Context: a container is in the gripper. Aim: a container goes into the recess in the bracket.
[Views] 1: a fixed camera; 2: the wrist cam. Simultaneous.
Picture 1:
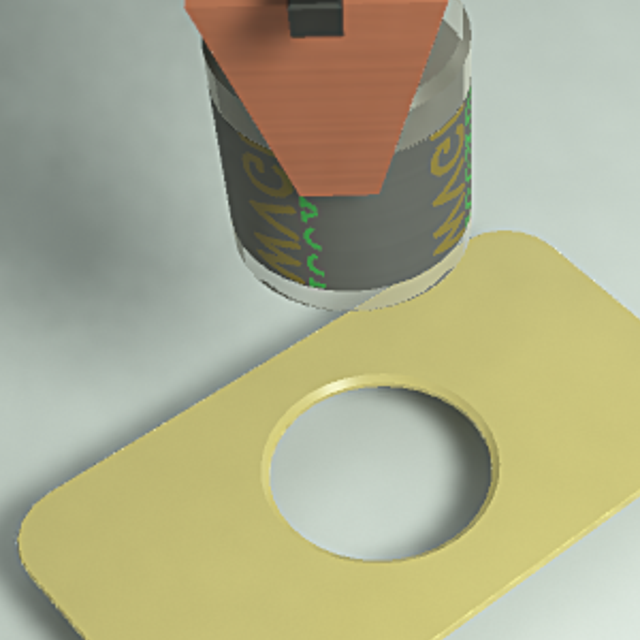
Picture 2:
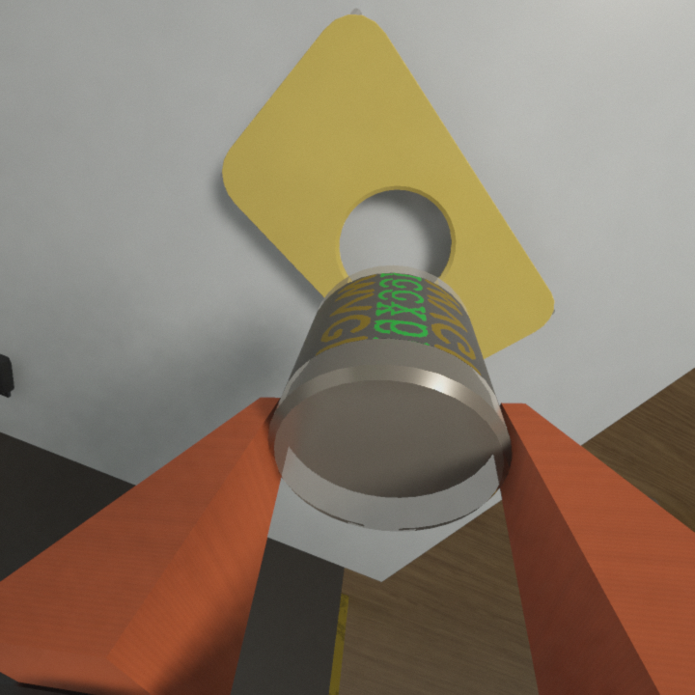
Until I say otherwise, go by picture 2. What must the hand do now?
It's lined up and straight, so push it straight in.
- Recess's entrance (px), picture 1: (380, 464)
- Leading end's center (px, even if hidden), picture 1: (353, 230)
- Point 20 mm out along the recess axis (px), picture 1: (377, 417)
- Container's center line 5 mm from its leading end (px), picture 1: (352, 213)
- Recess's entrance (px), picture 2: (394, 250)
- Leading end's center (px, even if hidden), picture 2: (390, 337)
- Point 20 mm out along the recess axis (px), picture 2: (393, 263)
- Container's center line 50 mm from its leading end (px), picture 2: (384, 454)
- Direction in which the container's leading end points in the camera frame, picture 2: [0.12, -0.55, 0.83]
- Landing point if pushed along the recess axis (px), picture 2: (393, 254)
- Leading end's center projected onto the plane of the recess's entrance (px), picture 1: (373, 464)
